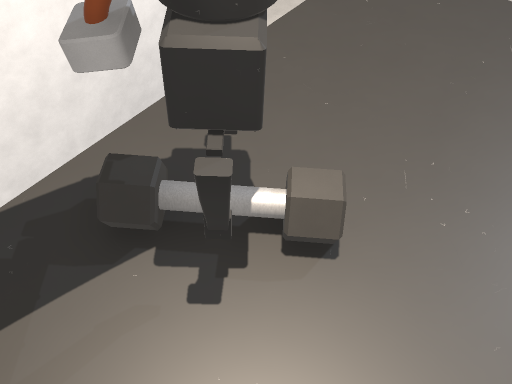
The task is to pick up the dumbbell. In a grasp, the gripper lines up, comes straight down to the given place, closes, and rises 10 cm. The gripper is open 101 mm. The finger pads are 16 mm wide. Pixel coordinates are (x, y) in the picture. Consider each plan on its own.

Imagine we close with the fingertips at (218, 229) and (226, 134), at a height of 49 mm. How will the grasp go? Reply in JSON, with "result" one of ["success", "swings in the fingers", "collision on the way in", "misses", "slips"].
{"result": "misses"}

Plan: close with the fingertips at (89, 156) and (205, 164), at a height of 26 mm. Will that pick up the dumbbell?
No

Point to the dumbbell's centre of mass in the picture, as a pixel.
(223, 199)
